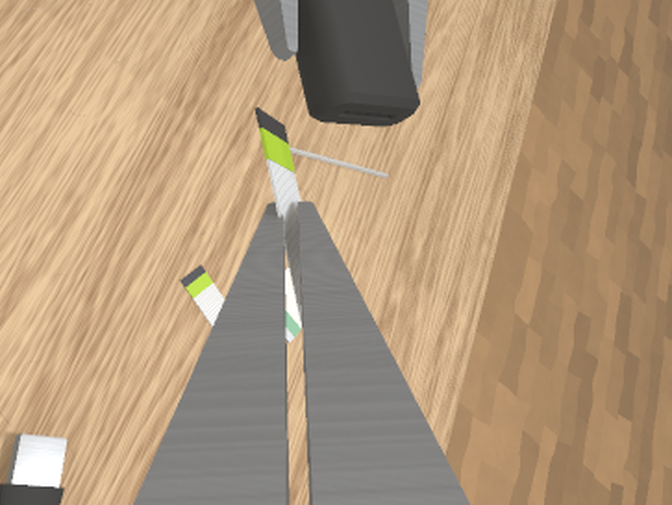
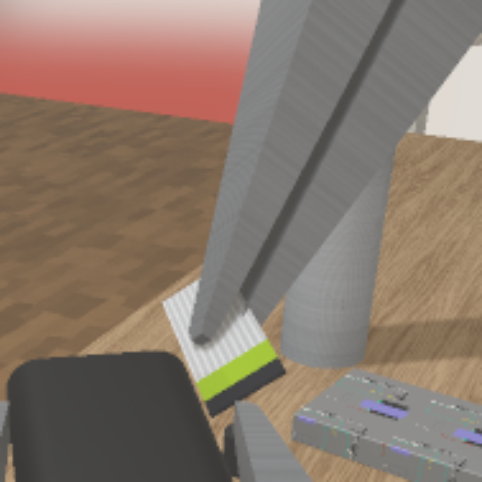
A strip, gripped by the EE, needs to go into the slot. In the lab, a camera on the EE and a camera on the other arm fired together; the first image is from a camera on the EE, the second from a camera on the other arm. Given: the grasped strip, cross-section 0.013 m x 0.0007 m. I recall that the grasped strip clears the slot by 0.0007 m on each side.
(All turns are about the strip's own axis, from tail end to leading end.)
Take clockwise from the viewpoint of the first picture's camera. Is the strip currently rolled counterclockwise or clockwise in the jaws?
counterclockwise
